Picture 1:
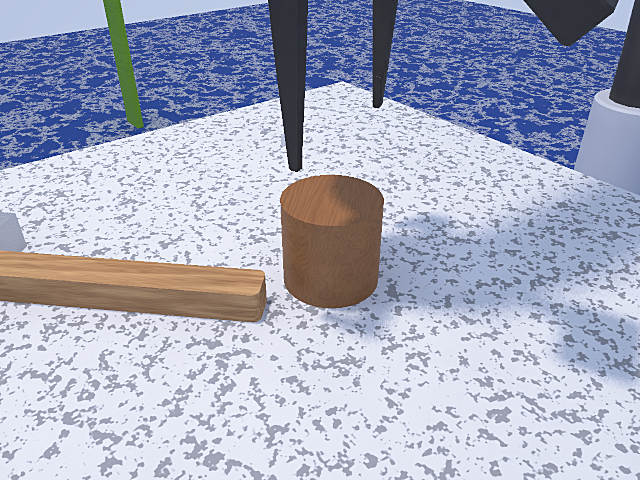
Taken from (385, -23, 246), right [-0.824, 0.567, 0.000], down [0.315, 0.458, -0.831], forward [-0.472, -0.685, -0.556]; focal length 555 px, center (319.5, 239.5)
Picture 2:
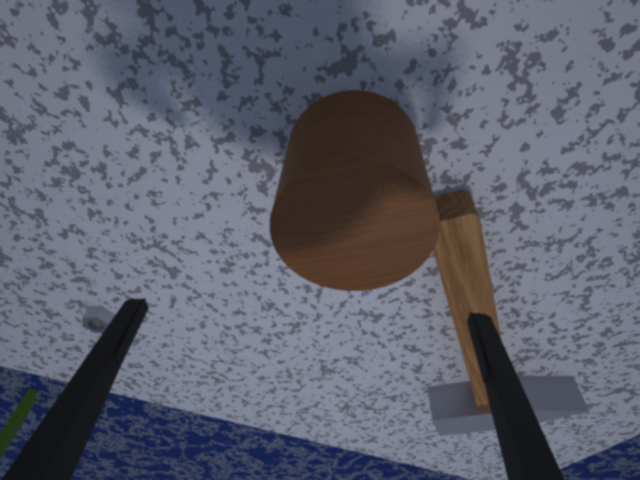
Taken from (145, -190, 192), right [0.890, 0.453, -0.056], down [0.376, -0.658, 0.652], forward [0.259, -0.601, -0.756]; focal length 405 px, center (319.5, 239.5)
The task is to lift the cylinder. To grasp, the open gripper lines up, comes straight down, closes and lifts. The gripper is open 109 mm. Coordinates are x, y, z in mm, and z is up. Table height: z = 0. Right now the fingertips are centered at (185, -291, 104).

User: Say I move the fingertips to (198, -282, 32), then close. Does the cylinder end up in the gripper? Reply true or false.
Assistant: true

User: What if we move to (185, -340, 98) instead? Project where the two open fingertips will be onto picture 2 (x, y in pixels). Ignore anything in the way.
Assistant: (129, 357) and (385, 370)

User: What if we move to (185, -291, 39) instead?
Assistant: (199, 196) and (436, 203)

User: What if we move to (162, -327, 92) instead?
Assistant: (86, 312) and (355, 324)

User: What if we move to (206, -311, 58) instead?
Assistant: (219, 266) and (452, 275)
